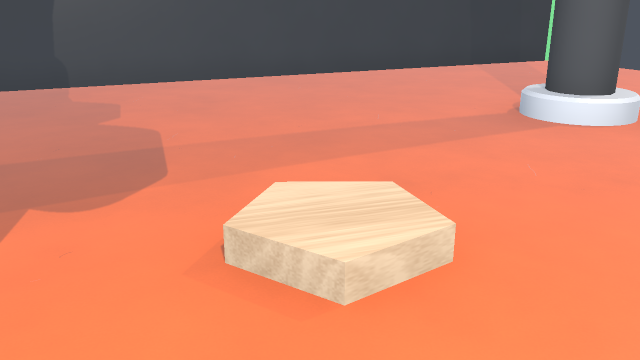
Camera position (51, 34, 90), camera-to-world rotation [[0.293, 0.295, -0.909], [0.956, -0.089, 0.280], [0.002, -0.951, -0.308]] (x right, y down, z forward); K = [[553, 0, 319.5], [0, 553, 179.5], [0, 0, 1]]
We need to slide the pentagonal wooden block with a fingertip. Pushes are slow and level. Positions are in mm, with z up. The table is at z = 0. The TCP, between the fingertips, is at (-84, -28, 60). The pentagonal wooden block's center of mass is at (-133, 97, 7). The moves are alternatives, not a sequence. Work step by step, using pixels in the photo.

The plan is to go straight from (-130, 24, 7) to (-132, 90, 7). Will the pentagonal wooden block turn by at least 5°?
Center of mass: (337, 228)
Path: (136, 258) to (321, 233)
Looking along the push, its line passes 1 mm right of the center of mass.
That leaves almost no lever to turn it.
Answer: No.

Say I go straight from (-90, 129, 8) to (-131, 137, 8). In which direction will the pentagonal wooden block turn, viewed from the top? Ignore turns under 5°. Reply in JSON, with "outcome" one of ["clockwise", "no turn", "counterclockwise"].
Center of mass: (337, 228)
Path: (473, 264) to (434, 216)
Looking along the push, its line passes 40 mm right of the center of mass.
Pushing on the right turns it counterclockwise.
Answer: {"outcome": "counterclockwise"}

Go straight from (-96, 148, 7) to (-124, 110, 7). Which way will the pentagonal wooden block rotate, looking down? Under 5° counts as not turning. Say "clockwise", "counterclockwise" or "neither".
Center of mass: (337, 228)
Path: (513, 252) to (379, 234)
The line of the push goes through the center of mass.
That leaves almost no lever to turn it.
Answer: neither

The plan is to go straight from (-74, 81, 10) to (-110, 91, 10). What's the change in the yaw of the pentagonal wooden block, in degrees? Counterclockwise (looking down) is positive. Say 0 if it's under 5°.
Center of mass: (337, 228)
Path: (351, 306) to (343, 248)
Looking along the push, its line passes 1 mm right of the center of mass.
That leaves almost no lever to turn it.
Answer: 0

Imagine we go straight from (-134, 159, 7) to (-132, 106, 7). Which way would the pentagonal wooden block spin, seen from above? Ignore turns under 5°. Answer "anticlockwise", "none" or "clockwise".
Center of mass: (337, 228)
Path: (477, 211) to (360, 227)
Looking along the push, its line passes 1 mm left of the center of mass.
That leaves almost no lever to turn it.
Answer: none
